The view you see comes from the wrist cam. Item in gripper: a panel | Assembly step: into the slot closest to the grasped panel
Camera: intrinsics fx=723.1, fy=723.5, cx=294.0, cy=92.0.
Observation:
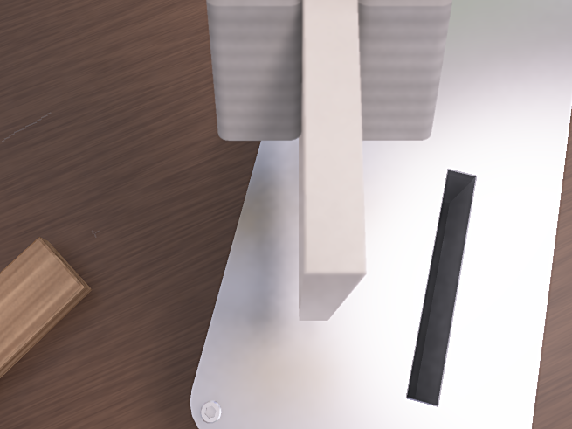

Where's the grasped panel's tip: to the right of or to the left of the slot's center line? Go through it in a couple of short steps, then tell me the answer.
Tip at (312, 188), slot at (443, 281)
Gap along the axis ≈ 27.1 mm
Pushed straight in, it lands at (309, 213)
Its miss has a component of 131.0 px left
Scale that way ≈ 4.18 px/mm
Offset = 131.0 / 4.18 = 31.3 mm
Final answer: left
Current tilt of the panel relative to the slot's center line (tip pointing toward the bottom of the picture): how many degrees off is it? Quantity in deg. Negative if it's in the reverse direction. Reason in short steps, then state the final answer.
Tip at (312, 188)
50 mm back along its center line: (320, 110)
If it were straight, that would be at (320, 110)
The difference has a component of 0.0 px toward the top of the picture
At about 6.62 px/mm, that's 0.0 / 6.62 = 0.0 mm
Its tail end leans asin(0.0 / 50) = 0° that way
Final answer: 0
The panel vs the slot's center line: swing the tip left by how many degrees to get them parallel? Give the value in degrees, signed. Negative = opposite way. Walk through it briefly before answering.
Tip at (312, 188)
50 mm back along its center line: (320, 110)
If it were straight, that would be at (320, 110)
The difference has a component of 0.0 px right
At about 6.99 px/mm, that's 0.0 / 6.99 = 0.0 mm
Its tail end leans asin(0.0 / 50) = 0° that way
Final answer: 0
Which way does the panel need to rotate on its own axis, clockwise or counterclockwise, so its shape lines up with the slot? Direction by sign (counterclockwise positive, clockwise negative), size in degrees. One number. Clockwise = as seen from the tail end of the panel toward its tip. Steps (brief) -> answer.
Across its tip, its midline runs from (298, 188) to (325, 188)
Matched to the slot, that would run from (299, 185) to (325, 191)
So it's rolled about 14° counterclockwise
Final answer: -14
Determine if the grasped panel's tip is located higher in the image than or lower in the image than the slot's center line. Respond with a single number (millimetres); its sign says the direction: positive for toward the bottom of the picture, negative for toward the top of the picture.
-16.0
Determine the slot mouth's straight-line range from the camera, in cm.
17.9 cm
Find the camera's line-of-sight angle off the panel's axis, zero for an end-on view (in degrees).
13
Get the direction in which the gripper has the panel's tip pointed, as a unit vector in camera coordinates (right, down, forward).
[0.00, 0.35, 0.94]
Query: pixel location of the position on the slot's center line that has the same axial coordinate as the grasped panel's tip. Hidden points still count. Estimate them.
(469, 267)
